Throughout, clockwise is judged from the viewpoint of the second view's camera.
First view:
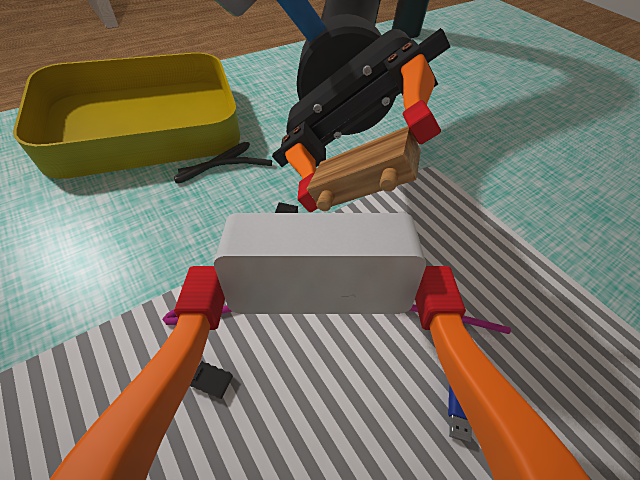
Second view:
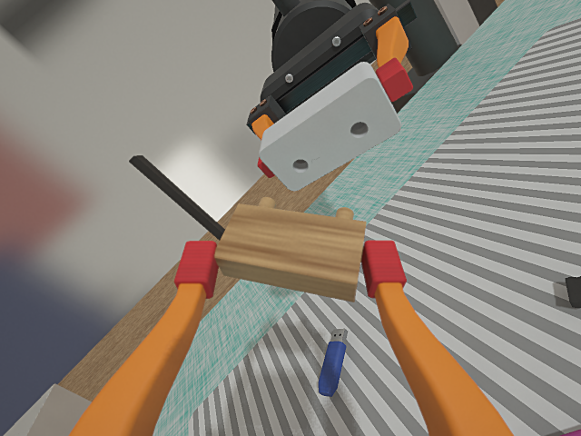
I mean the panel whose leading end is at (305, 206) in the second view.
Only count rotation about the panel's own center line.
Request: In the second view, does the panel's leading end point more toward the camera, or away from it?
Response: away
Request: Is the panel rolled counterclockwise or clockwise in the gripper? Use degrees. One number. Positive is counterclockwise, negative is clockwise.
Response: 6
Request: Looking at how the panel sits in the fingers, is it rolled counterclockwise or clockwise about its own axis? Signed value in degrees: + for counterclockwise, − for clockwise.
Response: 6
